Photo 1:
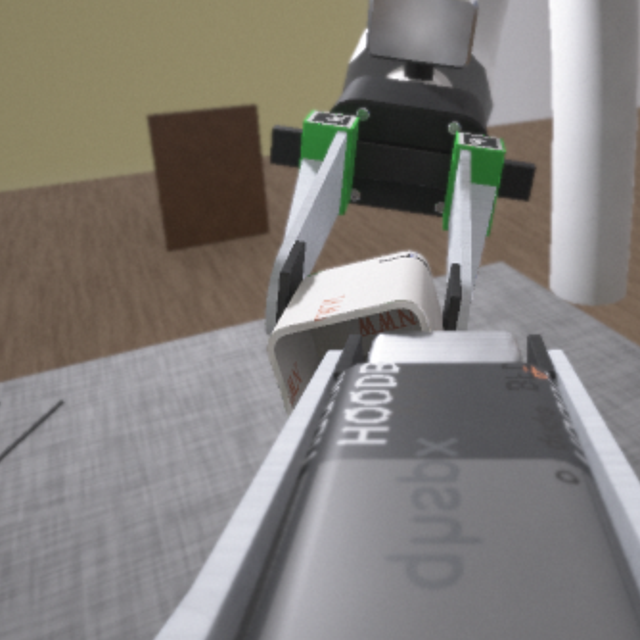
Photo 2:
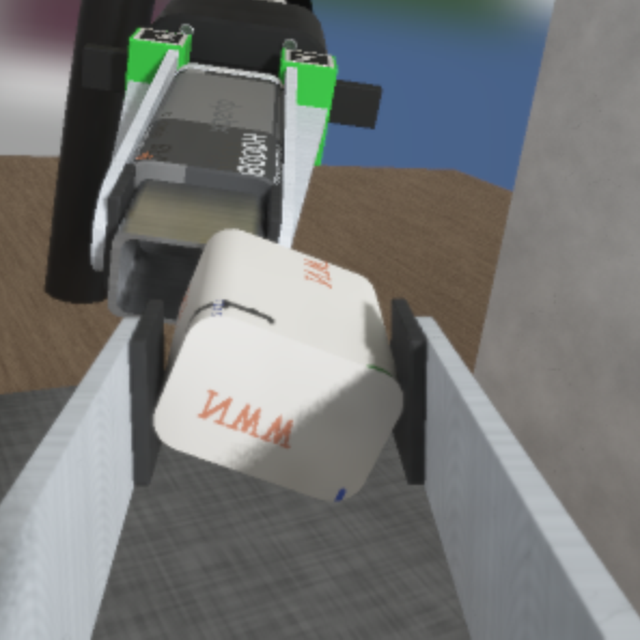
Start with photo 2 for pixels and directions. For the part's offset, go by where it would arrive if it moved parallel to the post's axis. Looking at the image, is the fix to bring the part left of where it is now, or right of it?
The fix is to bring it left.

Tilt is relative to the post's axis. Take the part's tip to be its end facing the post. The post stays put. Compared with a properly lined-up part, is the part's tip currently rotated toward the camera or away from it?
The tip is rotated 4.7° away from the camera.

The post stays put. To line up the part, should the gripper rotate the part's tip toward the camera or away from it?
Rotate the tip 4.7° toward the camera.

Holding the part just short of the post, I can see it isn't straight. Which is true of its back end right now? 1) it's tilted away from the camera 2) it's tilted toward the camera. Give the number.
2

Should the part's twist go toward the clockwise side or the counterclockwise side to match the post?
counterclockwise

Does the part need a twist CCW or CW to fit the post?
It needs a 13.7° twist CCW.

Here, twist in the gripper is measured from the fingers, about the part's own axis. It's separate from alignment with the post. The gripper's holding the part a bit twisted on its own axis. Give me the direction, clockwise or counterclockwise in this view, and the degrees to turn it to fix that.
Counterclockwise, 22.6°

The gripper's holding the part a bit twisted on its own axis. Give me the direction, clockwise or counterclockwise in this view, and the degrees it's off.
Clockwise, 22.6°

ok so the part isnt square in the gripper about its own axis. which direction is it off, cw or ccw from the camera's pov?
cw
